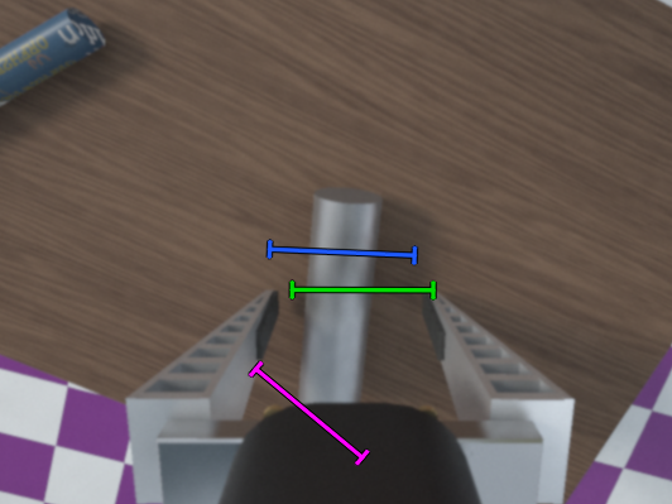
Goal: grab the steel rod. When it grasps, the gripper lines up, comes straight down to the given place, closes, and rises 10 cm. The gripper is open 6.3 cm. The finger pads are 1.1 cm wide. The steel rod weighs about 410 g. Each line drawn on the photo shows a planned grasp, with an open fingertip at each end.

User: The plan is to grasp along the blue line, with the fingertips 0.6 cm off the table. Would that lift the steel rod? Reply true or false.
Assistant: true
